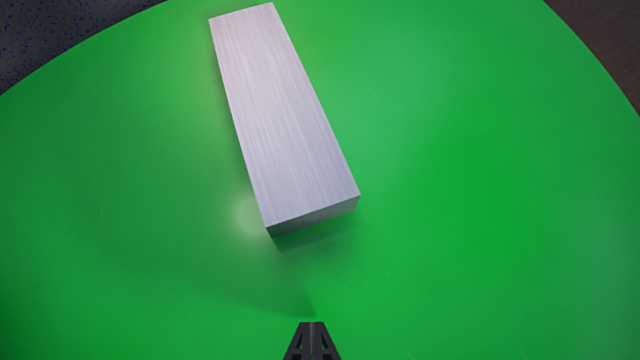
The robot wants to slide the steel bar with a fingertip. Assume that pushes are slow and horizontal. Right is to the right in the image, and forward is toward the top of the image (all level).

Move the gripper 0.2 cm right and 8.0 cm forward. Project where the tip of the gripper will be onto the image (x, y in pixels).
(317, 162)

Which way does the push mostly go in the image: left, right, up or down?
up

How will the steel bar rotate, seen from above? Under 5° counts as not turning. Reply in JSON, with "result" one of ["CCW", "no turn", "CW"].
{"result": "CCW"}

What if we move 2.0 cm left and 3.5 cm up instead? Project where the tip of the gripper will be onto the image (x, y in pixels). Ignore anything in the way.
(252, 328)
